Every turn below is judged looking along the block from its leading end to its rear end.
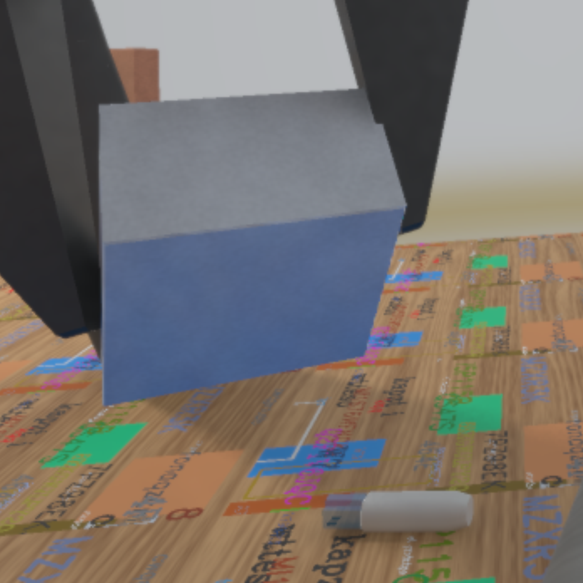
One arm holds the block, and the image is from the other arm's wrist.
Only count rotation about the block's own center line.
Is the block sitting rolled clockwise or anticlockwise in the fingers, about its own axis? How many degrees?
15.7 degrees clockwise
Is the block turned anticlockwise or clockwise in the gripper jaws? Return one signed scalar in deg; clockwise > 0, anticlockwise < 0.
15.7
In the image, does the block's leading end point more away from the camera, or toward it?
Toward
